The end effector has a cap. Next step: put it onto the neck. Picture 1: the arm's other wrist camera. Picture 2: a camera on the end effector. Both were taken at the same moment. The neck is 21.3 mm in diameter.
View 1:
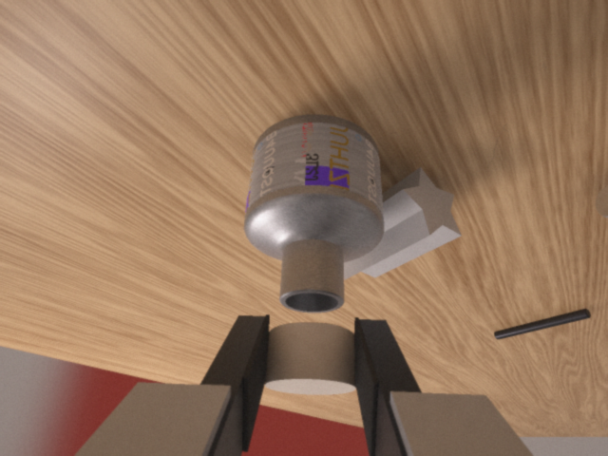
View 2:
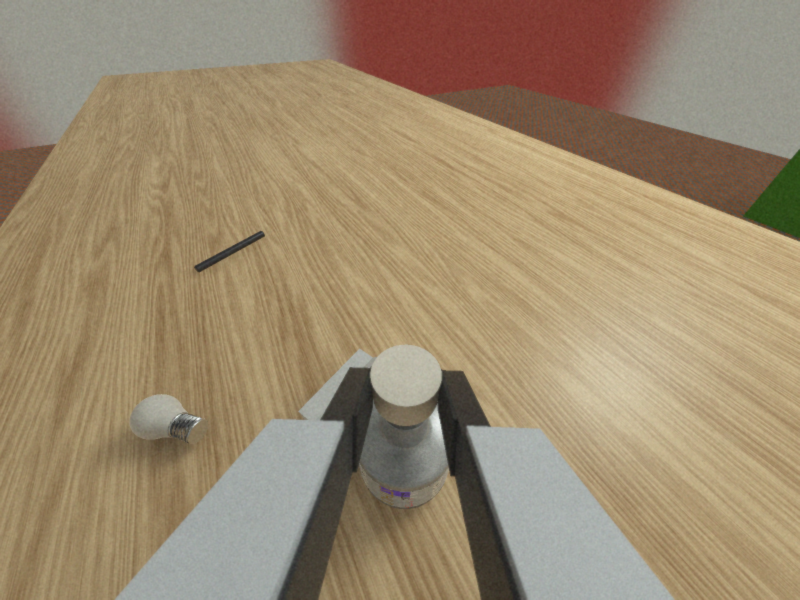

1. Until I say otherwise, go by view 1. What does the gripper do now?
It's lined up and straight, so guide it straight on.
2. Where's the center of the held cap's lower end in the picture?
(311, 334)
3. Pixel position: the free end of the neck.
(311, 302)
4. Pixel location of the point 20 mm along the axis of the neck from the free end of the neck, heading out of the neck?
(310, 365)
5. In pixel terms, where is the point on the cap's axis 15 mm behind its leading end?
(310, 385)
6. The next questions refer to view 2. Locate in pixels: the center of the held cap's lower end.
(405, 394)
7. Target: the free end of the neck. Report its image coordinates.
(405, 406)
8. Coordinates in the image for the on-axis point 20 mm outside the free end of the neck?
(406, 381)
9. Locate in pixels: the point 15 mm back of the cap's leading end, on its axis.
(406, 374)
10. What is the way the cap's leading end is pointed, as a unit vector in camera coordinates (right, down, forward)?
[0.00, 0.72, 0.70]
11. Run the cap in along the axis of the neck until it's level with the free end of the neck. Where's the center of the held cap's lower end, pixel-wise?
(405, 406)
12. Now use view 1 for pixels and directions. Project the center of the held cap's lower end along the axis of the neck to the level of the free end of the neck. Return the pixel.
(312, 302)
